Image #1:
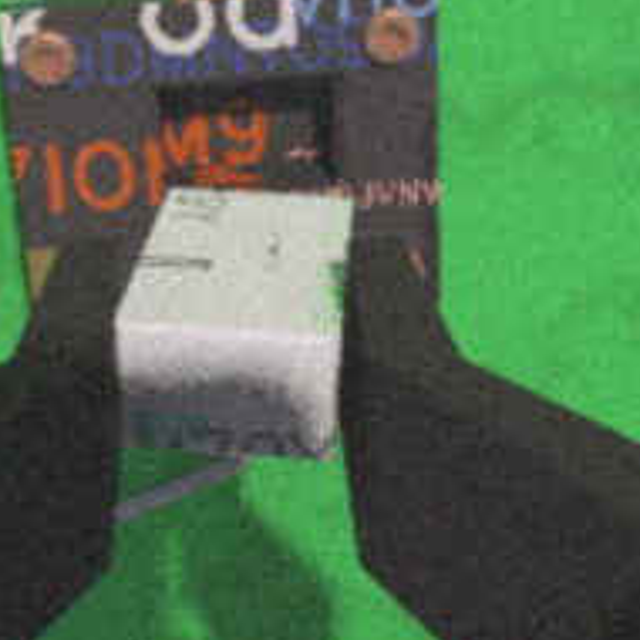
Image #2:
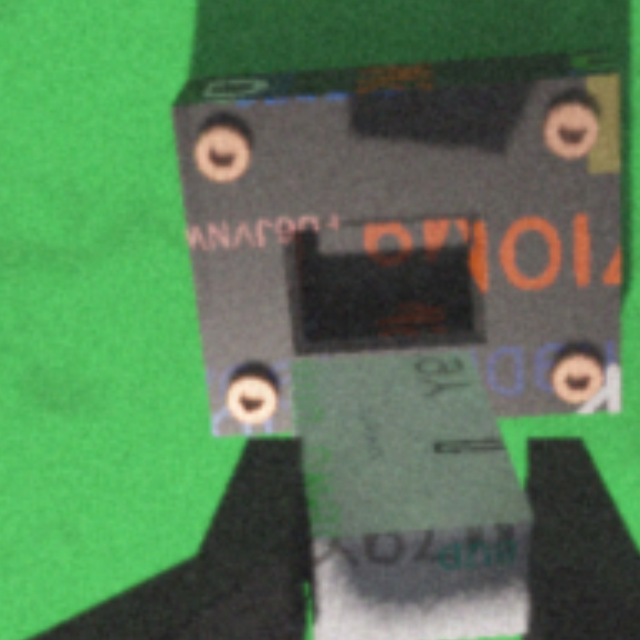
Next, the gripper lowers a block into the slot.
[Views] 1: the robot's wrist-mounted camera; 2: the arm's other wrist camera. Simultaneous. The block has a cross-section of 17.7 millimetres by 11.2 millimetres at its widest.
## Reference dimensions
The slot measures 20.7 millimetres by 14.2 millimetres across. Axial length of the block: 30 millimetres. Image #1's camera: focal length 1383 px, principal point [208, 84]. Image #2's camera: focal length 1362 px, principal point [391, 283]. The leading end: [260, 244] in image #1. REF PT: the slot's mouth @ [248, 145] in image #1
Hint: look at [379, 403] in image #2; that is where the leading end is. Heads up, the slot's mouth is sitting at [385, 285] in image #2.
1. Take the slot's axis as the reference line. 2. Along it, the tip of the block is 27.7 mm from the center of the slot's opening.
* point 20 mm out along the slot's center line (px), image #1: [253, 223]
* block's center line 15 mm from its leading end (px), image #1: [244, 312]
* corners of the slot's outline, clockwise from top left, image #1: [155, 95], [333, 84], [337, 193], [165, 204]
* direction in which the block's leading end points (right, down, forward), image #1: [0.13, -0.29, 0.95]
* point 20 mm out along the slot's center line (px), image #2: [384, 355]
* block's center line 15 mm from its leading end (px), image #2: [400, 488]
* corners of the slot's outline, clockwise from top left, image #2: [292, 234], [469, 222], [475, 334], [303, 346]
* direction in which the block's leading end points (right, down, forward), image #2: [-0.13, -0.43, 0.89]
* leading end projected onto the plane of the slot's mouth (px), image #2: [381, 298]
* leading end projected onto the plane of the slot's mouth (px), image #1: [252, 132]
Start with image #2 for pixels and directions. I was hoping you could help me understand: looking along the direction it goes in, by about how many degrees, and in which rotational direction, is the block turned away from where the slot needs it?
4.1° clockwise
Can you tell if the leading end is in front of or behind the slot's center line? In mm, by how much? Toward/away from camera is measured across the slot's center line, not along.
2 mm behind
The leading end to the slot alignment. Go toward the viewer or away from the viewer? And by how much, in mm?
2 mm toward
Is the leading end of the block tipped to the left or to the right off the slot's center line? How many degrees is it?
7.6 deg left
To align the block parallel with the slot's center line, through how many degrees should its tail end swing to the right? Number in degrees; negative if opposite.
-7.6
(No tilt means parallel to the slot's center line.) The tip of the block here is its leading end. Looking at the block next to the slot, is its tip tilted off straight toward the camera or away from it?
Its tip is tilted off toward the camera.
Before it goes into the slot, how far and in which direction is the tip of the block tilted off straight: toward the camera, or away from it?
4.2° toward the camera
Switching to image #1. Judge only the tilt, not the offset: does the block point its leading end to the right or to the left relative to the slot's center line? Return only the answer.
right
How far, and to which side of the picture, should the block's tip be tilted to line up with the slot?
7.2° to the left
